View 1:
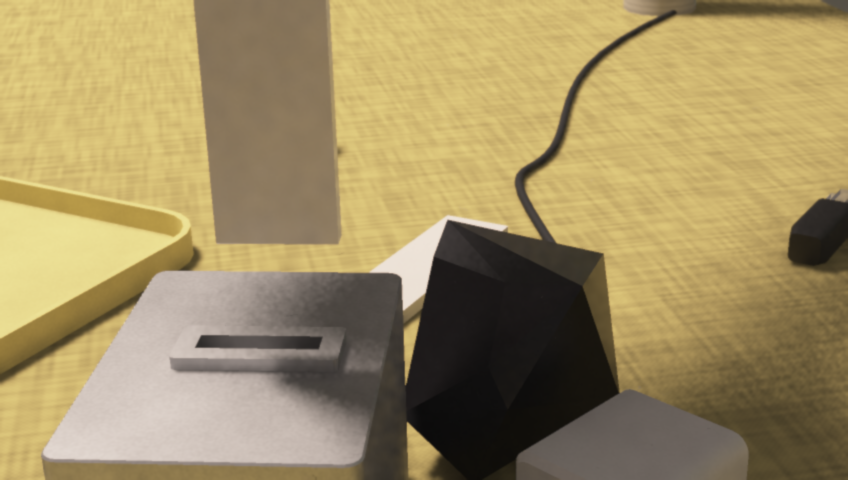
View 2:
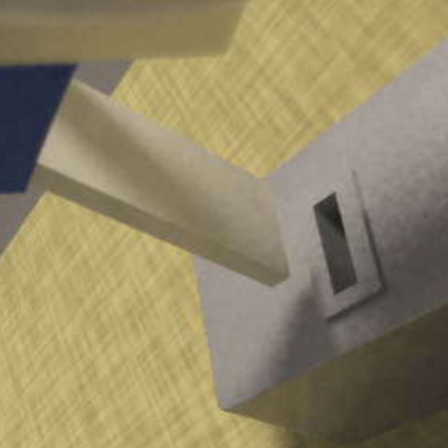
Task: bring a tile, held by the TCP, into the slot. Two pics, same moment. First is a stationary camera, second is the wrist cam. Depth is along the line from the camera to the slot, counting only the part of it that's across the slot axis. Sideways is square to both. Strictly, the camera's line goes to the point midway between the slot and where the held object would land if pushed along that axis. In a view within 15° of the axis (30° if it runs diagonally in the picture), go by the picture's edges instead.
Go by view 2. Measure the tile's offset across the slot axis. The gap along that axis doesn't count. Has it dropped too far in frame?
Yes
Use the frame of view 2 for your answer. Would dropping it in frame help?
No
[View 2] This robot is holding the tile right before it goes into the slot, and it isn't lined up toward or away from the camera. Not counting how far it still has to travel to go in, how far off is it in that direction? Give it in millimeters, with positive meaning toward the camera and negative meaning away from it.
+4.3 mm
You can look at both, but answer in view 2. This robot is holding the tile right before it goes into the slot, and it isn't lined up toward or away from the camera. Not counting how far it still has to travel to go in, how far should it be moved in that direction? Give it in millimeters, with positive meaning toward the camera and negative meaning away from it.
-4.3 mm
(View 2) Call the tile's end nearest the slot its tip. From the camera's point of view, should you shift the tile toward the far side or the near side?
The far side
